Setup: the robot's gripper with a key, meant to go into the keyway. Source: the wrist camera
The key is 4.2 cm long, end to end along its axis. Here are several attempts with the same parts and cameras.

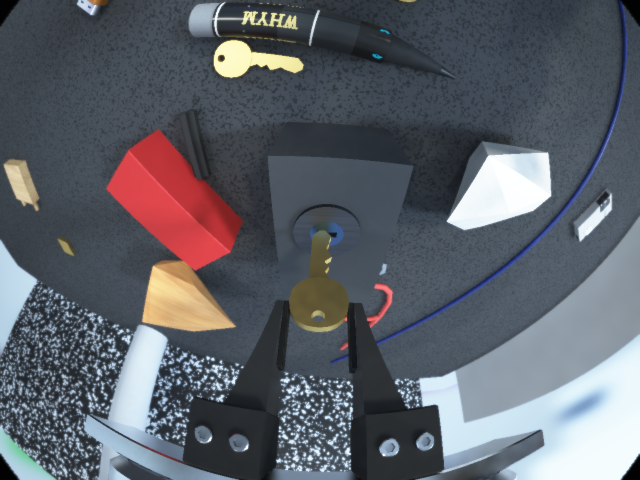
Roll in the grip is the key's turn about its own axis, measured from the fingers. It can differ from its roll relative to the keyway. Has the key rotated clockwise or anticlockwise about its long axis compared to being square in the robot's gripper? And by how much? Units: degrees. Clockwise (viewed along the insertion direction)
0°
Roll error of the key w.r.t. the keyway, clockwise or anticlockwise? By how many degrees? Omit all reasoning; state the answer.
1° anticlockwise

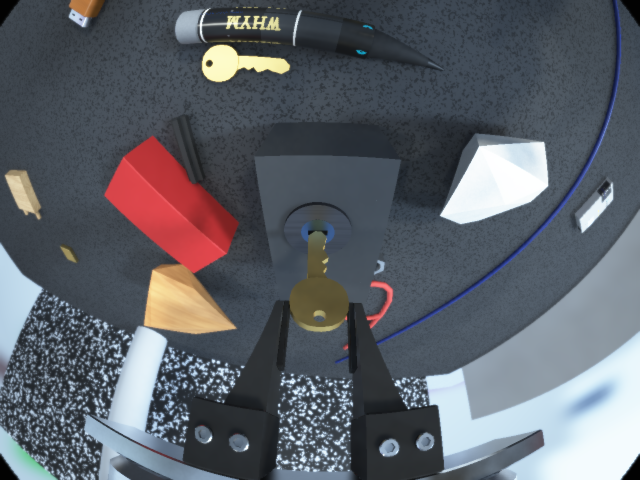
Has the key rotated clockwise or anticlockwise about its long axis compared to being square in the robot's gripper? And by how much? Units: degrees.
3° clockwise
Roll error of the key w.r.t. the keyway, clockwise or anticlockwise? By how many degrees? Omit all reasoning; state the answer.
4° clockwise

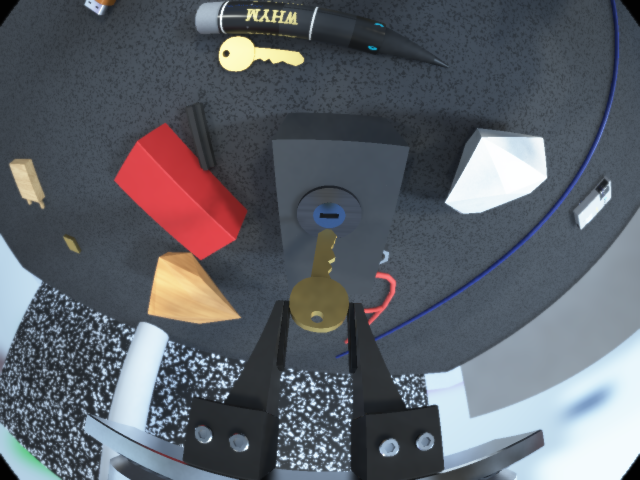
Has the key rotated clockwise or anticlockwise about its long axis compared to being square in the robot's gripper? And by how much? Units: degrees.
3° clockwise
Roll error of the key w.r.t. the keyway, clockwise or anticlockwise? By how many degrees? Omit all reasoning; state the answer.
3° clockwise

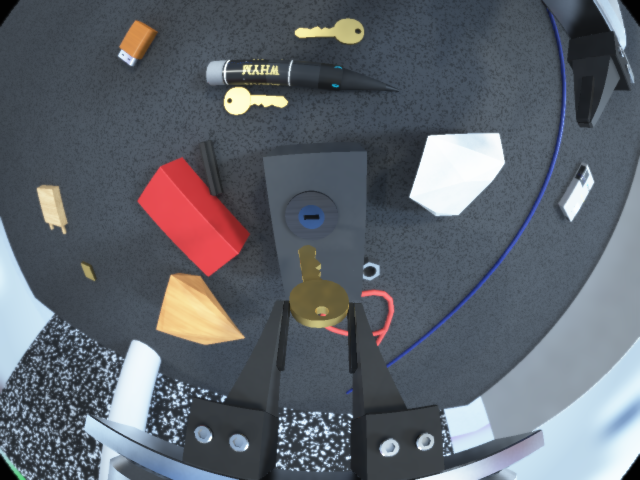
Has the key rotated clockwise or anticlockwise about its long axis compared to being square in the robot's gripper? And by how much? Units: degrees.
0°
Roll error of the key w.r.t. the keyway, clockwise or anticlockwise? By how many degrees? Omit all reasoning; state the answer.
5° clockwise

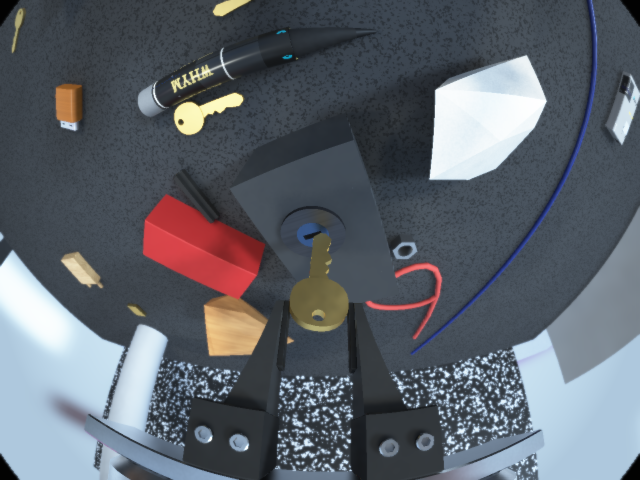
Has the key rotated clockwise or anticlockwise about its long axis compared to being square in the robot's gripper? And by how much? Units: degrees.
7° clockwise
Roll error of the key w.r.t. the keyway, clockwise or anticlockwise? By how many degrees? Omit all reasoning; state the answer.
30° clockwise

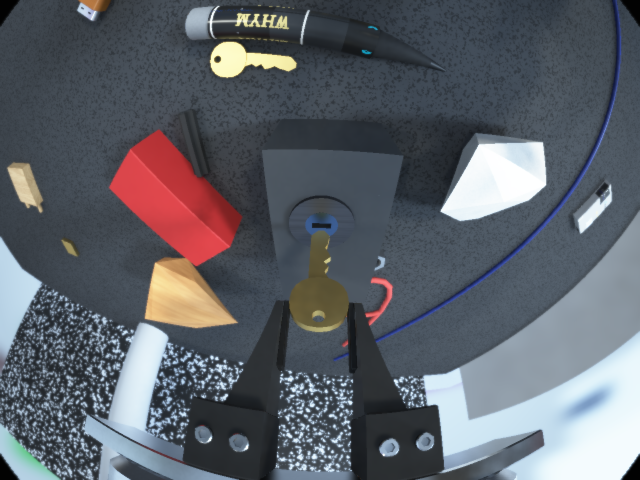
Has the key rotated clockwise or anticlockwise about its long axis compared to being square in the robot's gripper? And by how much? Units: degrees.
0°
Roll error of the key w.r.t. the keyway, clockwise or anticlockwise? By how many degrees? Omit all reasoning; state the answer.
0°

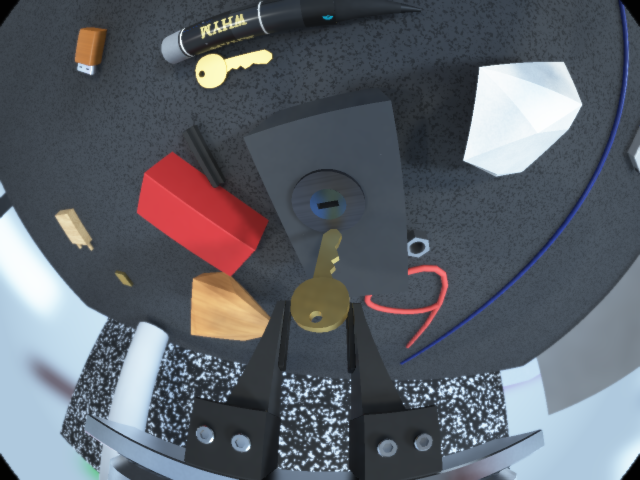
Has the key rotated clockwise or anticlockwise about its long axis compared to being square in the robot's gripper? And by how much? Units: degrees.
12° anticlockwise
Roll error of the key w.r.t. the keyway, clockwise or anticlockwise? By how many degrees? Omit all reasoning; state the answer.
6° clockwise

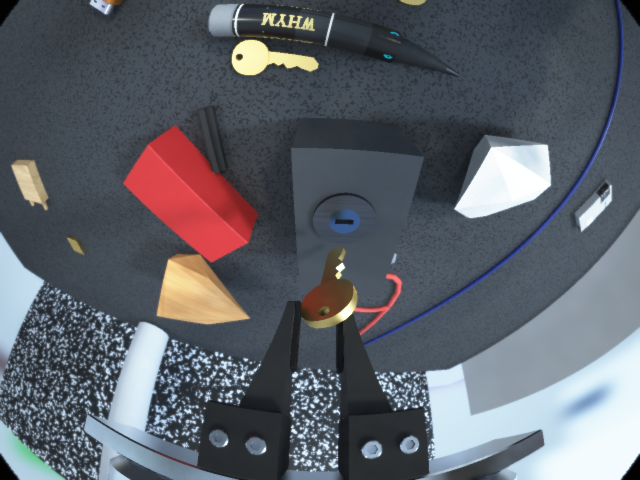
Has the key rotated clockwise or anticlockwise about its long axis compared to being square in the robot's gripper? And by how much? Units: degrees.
28° anticlockwise
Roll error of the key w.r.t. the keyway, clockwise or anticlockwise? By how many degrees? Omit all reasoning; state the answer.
29° anticlockwise
